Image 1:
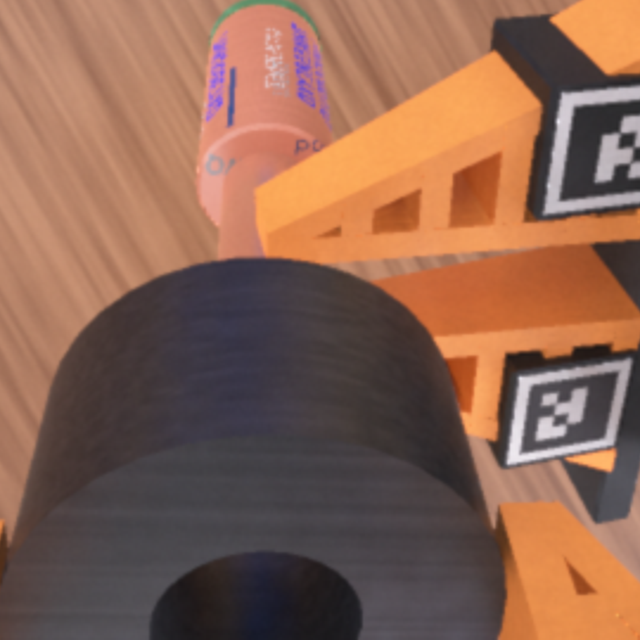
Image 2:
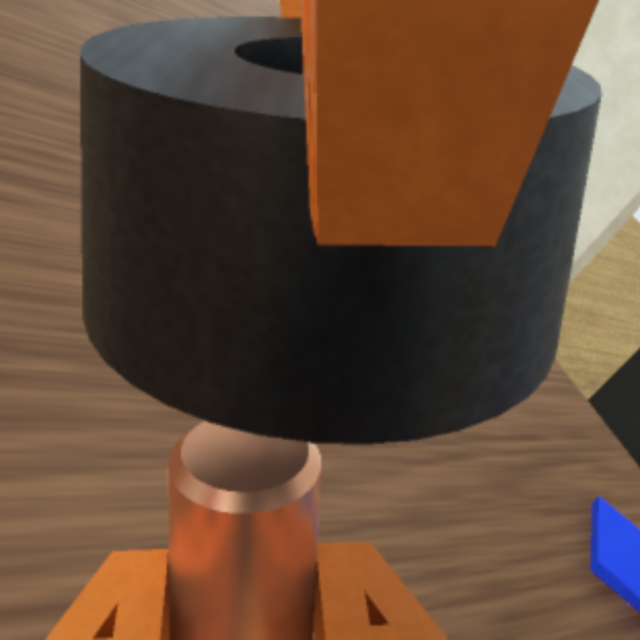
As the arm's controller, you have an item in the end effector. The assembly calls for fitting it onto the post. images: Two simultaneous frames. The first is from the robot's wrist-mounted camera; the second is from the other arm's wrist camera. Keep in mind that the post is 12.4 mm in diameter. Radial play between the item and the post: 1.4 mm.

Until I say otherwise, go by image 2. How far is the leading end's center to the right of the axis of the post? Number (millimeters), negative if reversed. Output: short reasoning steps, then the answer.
Leading end at [319, 301], post at [245, 448]
Gap along the axis ≈ 12.2 mm
Pushed straight on, it lands at [313, 435]
Its miss has a component of 67.7 px to the right
Scale that way ≈ 12.2 px/mm
Offset = 67.7 / 12.2 = 5.5 mm
So: 5.5

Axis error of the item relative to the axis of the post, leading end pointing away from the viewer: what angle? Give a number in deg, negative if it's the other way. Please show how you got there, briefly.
If it were straight, the item would be seen about 63° from end-on
It's seen about 63° from end-on
Its back end leans 63 - 63 = 0°
So: 0

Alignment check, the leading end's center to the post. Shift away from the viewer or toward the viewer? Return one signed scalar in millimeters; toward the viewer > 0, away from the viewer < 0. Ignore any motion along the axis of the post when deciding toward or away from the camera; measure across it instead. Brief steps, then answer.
Image 2: leading end at [319, 301], post at [245, 448]
Image 1: leading end at [253, 422], post at [270, 371]
Let g be the gap along the axis, d the offset away from image 2's camera, and s the offset to the right in image 2
s ≈ 5.5 mm
In image 2 it looks 10.9 mm out along the axis: 0.81 g + 0.59 d - 0.03 s = 10.9
In image 1 it looks -1.6 mm across the axis (right is positive): -1.0 d + 0.07 s = -1.6
Solving: g = 12.2 mm, d = 2.0 mm
So: 2.0

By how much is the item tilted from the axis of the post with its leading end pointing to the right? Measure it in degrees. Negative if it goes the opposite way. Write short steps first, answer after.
Leading end at [319, 301]
10 mm back along its center line: [329, 181]
If it were straight, that would be at [324, 181]
The difference has a component of 4.3 px to the right
At about 13.19 px/mm, that's 4.3 / 13.19 = 0.3 mm
Its back end leans asin(0.3 / 10) = 2° that way, so its leading end points to the left
So: -2
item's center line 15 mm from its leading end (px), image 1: [256, 569]
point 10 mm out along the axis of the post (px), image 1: [272, 447]
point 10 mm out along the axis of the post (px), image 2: [247, 337]
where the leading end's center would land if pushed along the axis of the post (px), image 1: [254, 329]

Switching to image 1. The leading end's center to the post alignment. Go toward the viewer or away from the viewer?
away
